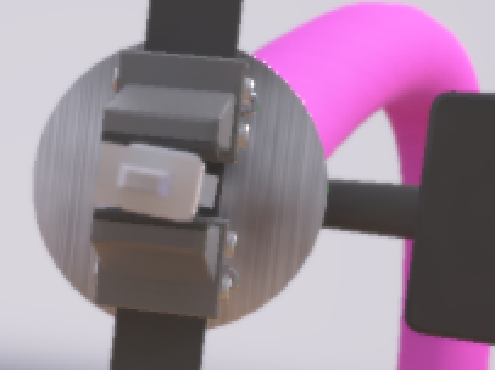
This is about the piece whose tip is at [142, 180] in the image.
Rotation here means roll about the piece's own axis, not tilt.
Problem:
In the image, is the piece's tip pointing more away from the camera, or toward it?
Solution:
toward

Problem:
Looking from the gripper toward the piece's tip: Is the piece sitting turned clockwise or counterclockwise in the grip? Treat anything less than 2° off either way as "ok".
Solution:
counterclockwise
